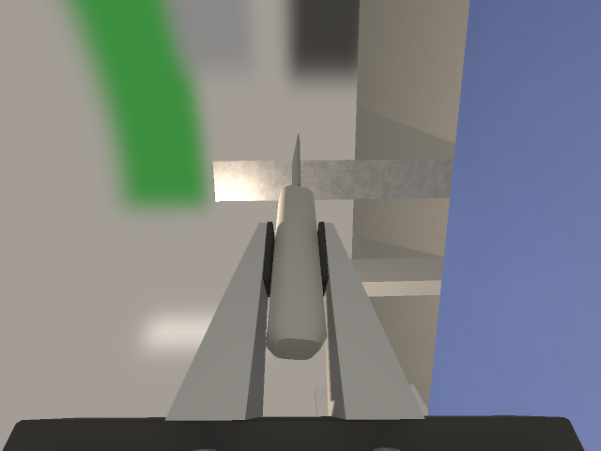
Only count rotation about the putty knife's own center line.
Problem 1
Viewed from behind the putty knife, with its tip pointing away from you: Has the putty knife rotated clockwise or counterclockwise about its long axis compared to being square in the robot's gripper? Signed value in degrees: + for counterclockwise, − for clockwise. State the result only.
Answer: -11

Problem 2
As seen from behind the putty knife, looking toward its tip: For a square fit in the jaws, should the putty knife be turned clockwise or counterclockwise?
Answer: counterclockwise
